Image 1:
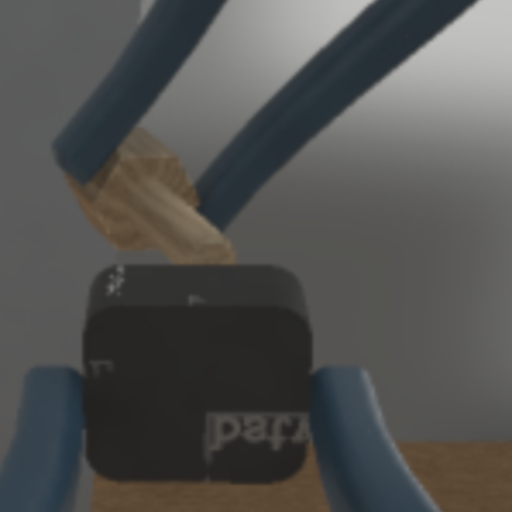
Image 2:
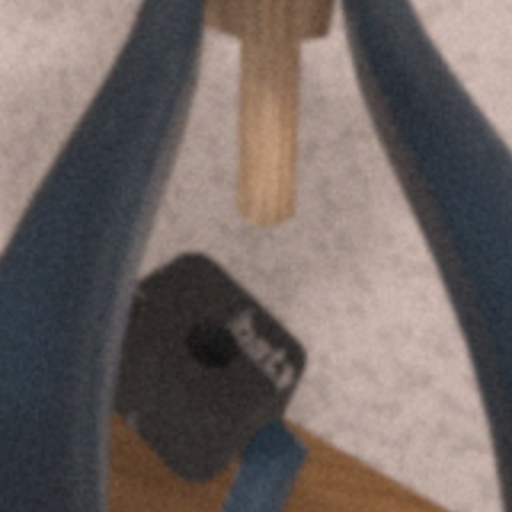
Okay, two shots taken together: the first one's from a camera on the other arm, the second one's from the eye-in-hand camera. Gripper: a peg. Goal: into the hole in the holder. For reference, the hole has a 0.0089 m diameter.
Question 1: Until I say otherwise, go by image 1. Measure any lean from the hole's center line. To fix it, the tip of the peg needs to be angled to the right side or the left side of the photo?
It needs to be angled to the left side.
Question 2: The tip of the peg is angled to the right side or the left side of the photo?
It is angled to the right side.
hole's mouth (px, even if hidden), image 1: [212, 338]
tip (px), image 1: [211, 262]
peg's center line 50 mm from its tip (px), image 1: [116, 175]
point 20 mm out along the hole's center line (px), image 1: [210, 285]
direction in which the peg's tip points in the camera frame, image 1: [0.30, 0.37, -0.88]
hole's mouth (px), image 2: [212, 343]
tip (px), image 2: [265, 215]
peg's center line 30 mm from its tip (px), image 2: [270, 30]
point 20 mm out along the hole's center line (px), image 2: [244, 261]
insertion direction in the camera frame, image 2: [-0.23, 0.78, 0.58]
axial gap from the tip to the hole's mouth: 30.6 mm
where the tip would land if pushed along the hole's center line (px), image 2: [216, 344]
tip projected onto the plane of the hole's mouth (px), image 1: [216, 340]
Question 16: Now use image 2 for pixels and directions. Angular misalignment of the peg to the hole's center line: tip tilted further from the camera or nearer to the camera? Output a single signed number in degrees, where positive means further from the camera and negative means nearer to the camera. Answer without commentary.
-10
